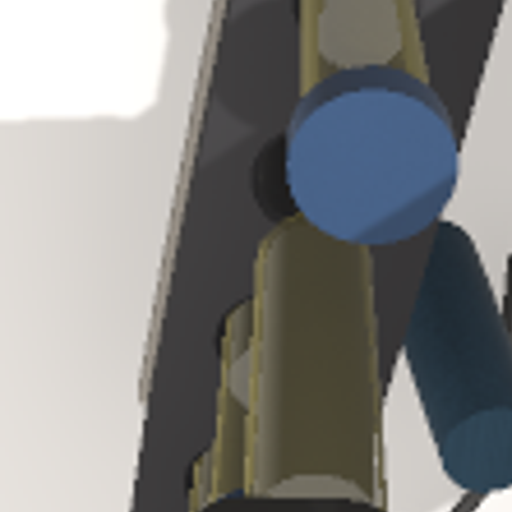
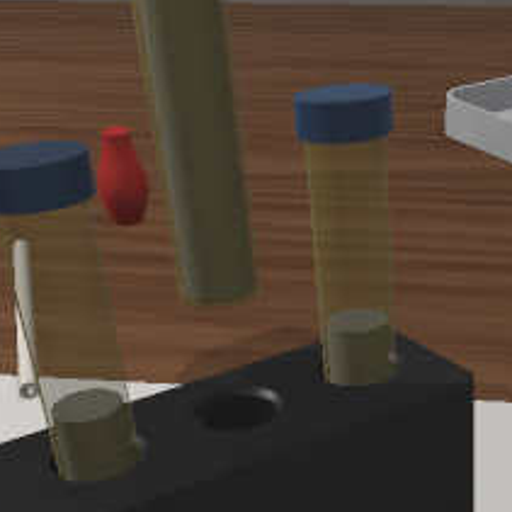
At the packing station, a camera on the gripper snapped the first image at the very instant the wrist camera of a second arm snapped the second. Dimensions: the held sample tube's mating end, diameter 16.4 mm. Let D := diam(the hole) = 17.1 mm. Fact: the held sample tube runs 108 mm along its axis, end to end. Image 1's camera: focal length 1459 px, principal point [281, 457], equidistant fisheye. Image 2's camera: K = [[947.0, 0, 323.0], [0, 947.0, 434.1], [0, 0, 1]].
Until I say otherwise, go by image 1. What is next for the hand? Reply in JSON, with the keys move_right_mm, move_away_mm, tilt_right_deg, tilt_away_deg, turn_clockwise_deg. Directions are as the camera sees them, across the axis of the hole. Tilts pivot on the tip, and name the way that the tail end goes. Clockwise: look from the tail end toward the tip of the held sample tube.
{"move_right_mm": -0.2, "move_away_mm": -0.2, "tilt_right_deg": 0, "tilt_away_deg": 0, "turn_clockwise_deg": 0}
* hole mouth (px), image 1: [312, 180]
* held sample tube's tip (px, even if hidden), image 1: [313, 259]
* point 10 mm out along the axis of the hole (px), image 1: [312, 209]
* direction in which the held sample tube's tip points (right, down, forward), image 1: [0.01, -0.60, 0.80]
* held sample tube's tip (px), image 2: [221, 295]
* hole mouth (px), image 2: [237, 408]
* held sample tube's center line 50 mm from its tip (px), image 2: [183, 28]
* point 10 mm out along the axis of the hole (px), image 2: [231, 366]
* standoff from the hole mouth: 25.9 mm
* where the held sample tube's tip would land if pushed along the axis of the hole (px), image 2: [237, 408]
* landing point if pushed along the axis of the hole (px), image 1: [313, 181]
